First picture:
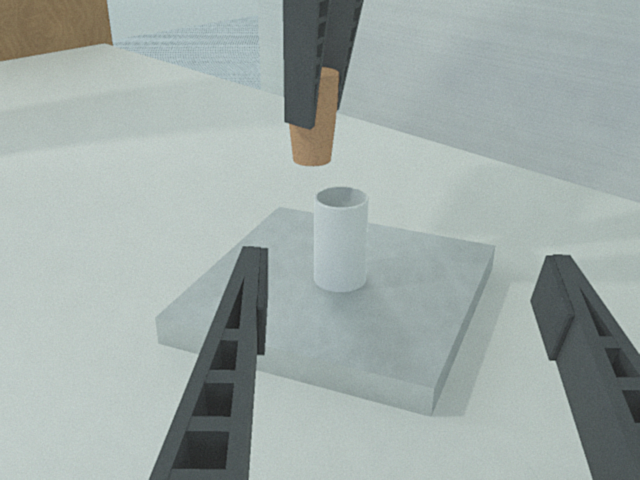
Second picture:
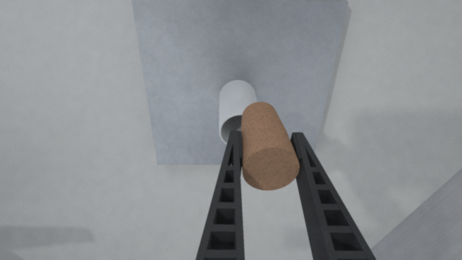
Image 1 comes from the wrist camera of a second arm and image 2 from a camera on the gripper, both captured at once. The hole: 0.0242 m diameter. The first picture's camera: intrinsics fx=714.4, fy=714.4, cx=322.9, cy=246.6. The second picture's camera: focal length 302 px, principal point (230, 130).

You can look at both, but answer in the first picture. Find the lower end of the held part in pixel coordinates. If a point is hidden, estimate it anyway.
(312, 159)
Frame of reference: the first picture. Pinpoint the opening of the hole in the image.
(341, 196)
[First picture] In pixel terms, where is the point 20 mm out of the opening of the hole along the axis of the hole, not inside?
(341, 158)
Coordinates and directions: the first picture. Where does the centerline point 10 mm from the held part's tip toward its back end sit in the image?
(312, 140)
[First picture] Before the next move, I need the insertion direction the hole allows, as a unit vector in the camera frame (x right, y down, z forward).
[0.00, 0.88, 0.47]
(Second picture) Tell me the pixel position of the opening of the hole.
(240, 131)
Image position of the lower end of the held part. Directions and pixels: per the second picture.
(259, 116)
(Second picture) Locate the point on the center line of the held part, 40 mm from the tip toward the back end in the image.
(269, 165)
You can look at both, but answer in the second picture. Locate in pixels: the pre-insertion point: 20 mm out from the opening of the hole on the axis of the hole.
(242, 152)
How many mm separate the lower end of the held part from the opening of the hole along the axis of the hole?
13 mm
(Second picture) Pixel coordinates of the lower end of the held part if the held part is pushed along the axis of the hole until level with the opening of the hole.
(256, 104)
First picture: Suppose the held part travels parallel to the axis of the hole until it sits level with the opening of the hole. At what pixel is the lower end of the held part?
(312, 184)
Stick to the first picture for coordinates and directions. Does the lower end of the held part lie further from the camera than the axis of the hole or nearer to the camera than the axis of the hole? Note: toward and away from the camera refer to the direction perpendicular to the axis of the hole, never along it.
Further
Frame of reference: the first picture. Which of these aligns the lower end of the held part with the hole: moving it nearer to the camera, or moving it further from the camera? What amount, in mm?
Nearer, 15 mm
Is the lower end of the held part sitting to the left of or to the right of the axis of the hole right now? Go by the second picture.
Right
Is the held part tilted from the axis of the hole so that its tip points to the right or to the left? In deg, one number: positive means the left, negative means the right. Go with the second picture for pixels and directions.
1.0
